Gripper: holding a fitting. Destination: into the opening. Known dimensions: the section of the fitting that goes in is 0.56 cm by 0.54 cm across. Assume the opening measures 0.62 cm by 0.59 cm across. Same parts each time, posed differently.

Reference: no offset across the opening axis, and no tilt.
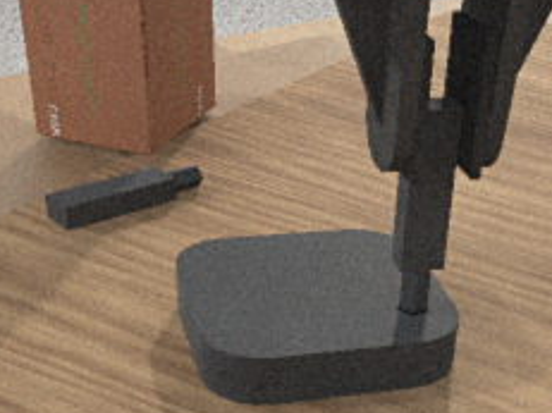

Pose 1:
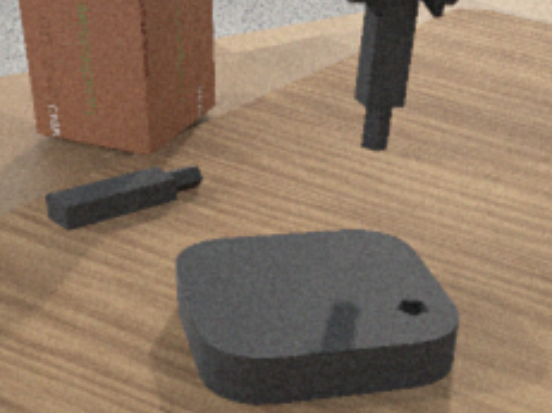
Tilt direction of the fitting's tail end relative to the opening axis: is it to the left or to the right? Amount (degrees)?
right, 4 degrees

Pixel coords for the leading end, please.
(373,146)

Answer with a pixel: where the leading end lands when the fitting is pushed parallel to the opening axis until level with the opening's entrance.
(367,230)

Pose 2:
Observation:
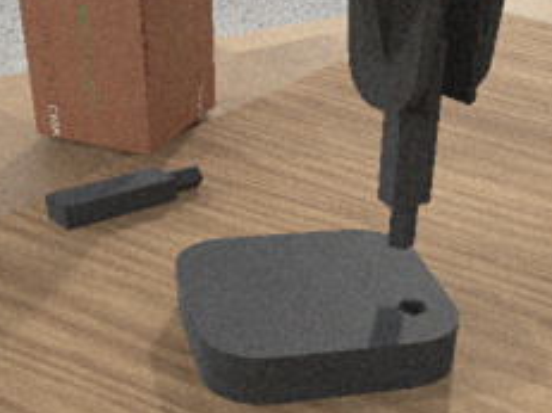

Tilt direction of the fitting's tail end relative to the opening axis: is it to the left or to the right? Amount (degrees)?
0 degrees

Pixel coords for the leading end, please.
(399,244)

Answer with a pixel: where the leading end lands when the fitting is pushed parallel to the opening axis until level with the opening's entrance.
(396,278)

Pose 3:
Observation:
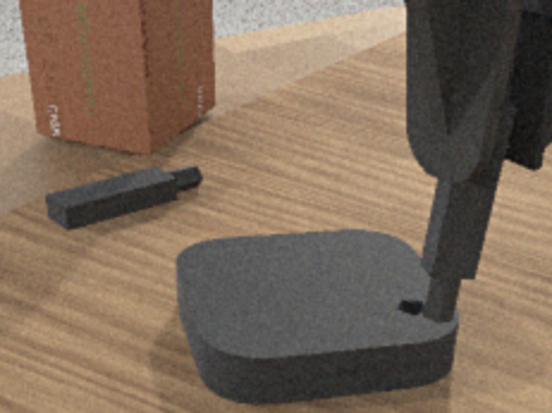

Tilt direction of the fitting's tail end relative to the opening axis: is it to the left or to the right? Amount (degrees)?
right, 5 degrees

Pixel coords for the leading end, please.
(437,316)

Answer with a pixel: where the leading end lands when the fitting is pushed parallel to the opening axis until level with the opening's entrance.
(434,339)

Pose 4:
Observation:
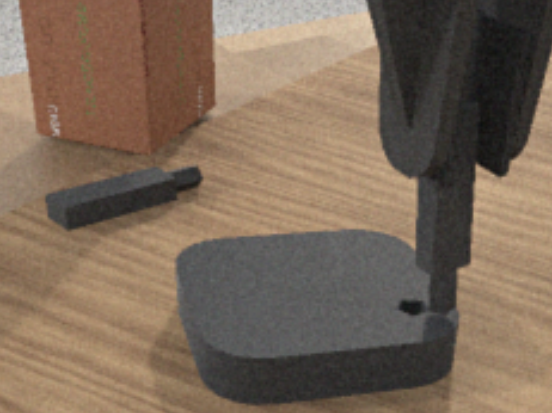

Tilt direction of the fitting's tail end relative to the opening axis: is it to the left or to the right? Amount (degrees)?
left, 4 degrees

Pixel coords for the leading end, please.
(441,307)

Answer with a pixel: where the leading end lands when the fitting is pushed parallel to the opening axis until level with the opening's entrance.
(440,314)

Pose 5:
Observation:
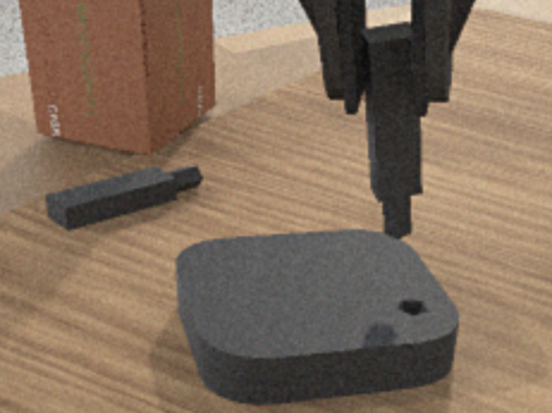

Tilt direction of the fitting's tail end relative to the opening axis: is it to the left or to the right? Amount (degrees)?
left, 6 degrees

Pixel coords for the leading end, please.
(398,231)

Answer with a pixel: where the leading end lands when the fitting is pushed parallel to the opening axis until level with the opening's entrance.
(393,279)

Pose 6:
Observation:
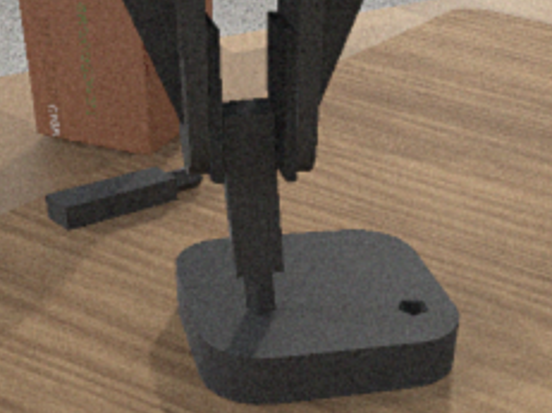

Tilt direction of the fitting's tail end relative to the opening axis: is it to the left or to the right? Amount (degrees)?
left, 4 degrees

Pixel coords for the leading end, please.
(262,306)

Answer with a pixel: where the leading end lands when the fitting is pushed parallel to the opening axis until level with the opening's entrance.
(262,309)
